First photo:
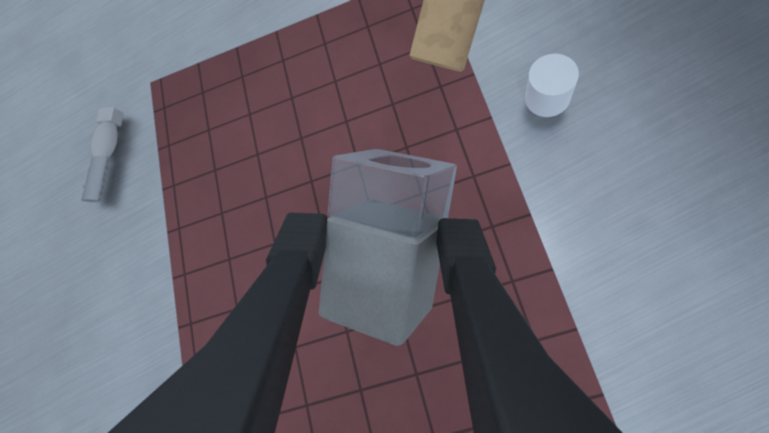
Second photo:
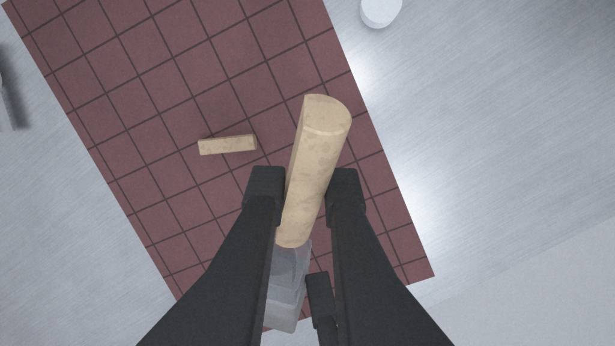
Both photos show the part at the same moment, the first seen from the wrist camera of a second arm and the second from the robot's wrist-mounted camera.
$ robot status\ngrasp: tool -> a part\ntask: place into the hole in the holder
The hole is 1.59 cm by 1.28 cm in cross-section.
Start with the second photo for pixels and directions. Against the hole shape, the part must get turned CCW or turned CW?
CW
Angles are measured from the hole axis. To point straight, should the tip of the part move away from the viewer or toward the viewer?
toward
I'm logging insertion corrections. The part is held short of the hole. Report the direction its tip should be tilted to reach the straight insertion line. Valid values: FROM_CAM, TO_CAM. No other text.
TO_CAM
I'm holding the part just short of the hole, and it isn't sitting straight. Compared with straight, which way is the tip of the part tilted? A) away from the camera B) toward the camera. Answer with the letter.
A
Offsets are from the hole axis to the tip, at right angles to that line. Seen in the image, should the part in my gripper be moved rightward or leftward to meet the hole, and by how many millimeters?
Leftward, 4.5 mm
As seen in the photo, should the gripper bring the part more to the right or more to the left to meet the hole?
It should bring it more to the left.
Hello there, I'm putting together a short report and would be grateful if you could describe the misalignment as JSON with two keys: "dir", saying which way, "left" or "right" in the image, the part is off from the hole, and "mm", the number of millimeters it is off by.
{"dir": "right", "mm": 4.5}
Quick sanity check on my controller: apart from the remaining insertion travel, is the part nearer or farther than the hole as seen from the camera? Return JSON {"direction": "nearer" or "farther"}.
{"direction": "nearer"}
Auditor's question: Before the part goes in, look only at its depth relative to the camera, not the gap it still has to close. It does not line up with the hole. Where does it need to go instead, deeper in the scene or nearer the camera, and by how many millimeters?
Deeper in the scene, 3.8 mm
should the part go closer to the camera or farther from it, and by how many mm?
farther from the camera, 3.8 mm
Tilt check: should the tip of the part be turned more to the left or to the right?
right
